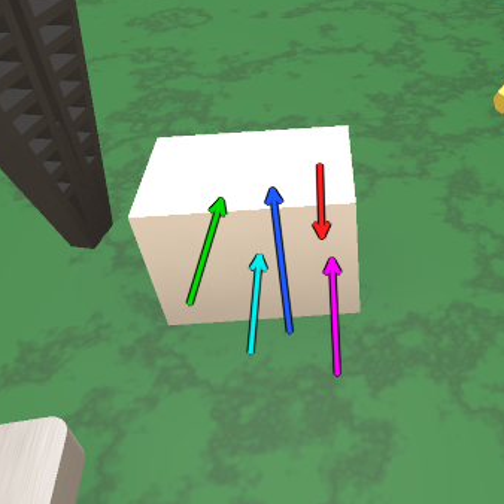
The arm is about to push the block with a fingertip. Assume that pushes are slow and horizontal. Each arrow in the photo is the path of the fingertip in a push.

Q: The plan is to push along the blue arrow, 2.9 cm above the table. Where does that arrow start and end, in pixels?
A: From (289, 331) to (272, 190)

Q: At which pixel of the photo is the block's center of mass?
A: (258, 224)

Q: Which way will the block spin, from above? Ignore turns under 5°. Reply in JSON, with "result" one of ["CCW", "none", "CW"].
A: {"result": "CCW"}
